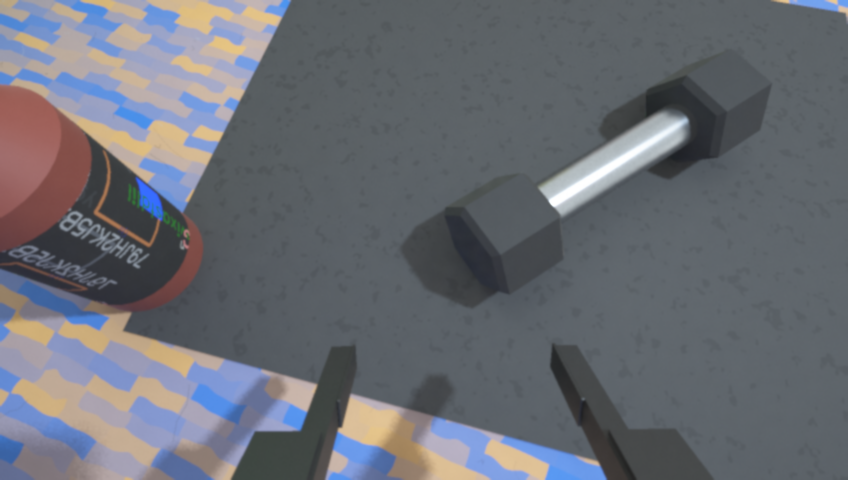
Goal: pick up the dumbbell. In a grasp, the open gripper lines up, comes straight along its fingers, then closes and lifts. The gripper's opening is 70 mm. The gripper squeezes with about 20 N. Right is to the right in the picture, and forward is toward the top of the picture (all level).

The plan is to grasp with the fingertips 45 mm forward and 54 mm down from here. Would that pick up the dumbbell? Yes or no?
No
